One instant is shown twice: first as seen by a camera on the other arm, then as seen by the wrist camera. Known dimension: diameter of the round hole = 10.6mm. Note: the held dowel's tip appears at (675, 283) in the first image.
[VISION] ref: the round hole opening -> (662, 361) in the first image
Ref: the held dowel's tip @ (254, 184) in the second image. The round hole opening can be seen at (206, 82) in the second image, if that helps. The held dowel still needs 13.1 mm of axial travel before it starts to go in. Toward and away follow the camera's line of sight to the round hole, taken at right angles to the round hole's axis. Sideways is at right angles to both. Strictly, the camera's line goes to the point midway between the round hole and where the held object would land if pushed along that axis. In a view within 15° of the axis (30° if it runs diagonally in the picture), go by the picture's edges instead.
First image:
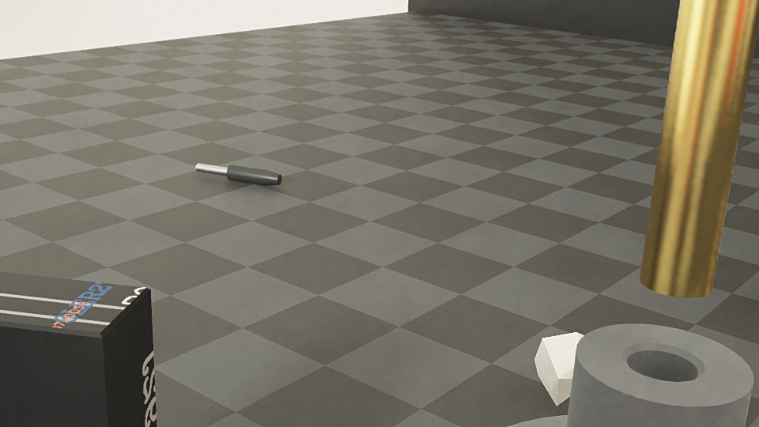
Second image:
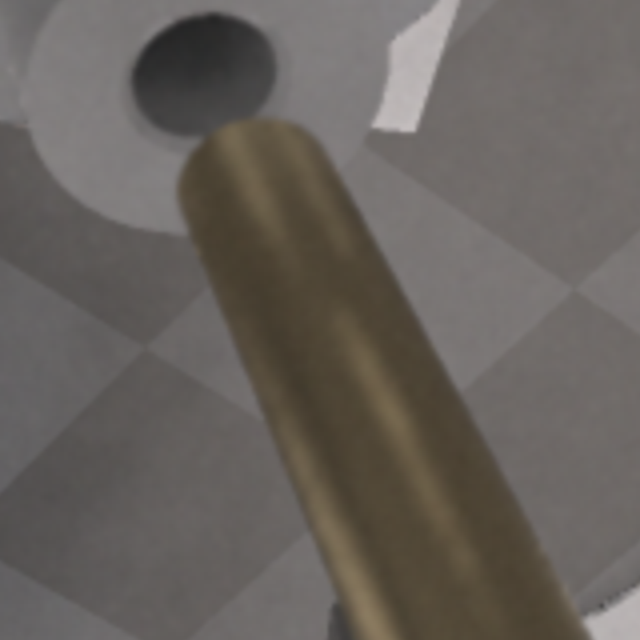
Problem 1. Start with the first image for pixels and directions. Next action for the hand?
It's lined up and straight, so slide it straight in.
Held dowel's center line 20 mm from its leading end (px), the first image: (696, 154)
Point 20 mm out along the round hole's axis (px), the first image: (682, 239)
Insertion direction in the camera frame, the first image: [-0.04, 0.94, 0.33]
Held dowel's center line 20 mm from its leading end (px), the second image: (346, 378)
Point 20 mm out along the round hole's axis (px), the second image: (283, 245)
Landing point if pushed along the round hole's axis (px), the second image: (206, 83)
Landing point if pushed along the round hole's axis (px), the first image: (663, 361)
